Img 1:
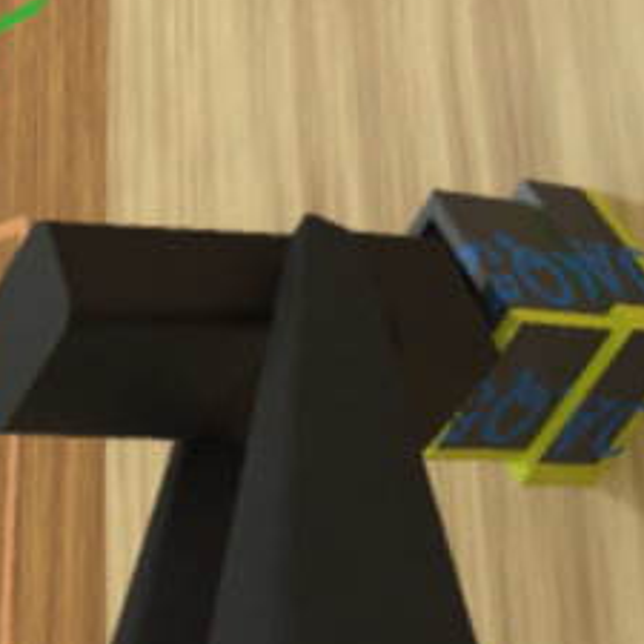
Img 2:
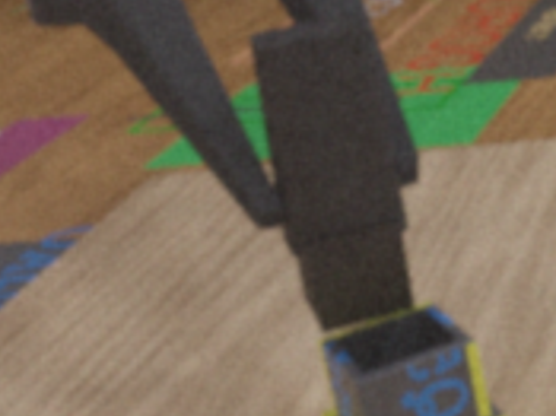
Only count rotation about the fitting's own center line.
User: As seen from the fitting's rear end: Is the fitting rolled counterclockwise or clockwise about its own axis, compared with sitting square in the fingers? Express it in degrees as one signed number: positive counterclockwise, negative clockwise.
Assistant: -6
